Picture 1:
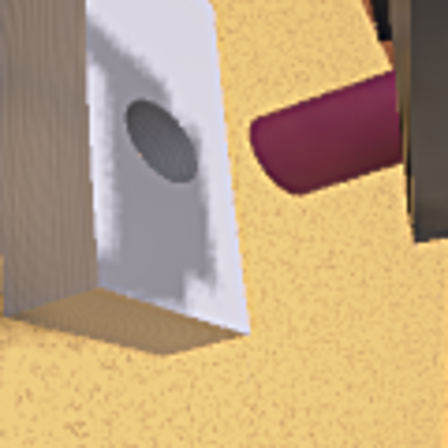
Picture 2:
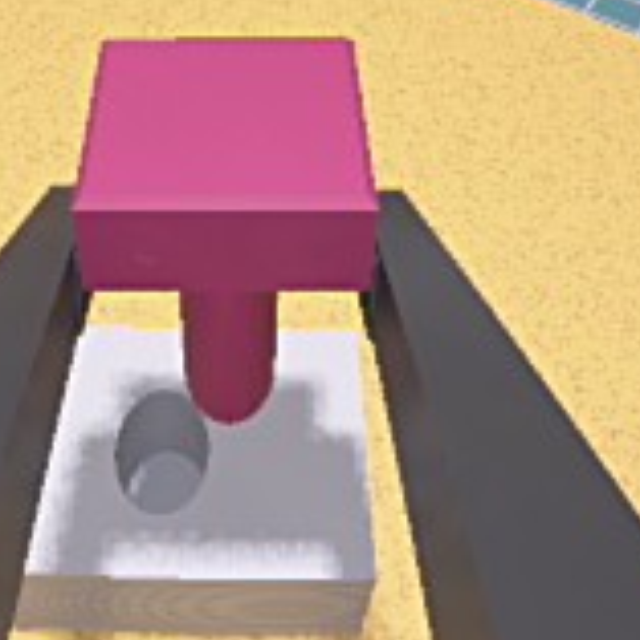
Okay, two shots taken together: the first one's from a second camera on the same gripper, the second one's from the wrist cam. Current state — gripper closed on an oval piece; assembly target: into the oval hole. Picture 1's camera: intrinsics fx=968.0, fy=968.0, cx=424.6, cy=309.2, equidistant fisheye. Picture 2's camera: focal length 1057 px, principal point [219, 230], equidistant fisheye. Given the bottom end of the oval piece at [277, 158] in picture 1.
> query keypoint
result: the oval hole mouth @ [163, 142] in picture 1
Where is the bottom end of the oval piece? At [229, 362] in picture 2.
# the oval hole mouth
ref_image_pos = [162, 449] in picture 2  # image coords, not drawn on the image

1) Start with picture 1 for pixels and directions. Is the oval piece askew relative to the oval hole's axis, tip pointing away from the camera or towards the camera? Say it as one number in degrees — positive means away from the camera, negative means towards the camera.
-0.7

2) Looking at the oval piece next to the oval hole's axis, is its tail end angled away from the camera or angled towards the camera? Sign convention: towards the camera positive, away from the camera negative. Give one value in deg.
-0.7

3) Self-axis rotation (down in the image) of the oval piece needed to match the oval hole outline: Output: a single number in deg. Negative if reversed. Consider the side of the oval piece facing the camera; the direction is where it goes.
0.0

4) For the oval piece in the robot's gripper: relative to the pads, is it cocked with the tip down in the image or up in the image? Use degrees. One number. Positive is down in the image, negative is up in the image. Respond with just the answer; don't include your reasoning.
1.2

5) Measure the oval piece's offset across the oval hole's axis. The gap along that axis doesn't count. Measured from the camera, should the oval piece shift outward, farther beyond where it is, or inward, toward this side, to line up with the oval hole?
Outward

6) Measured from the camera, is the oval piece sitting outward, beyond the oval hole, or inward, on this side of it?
Inward

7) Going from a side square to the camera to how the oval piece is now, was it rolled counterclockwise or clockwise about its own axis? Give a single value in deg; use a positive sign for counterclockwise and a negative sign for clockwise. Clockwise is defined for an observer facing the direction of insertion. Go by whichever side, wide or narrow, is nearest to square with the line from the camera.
-26.1
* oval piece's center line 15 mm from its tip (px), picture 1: [361, 130]
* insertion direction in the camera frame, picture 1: [-0.93, 0.23, 0.27]
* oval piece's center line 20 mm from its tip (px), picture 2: [228, 261]
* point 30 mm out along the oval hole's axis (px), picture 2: [153, 322]
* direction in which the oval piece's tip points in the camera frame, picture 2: [0.02, 0.72, 0.69]
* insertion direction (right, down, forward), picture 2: [0.00, 0.72, 0.70]
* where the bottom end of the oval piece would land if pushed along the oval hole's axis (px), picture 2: [228, 449]
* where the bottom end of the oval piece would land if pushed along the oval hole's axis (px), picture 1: [168, 194]
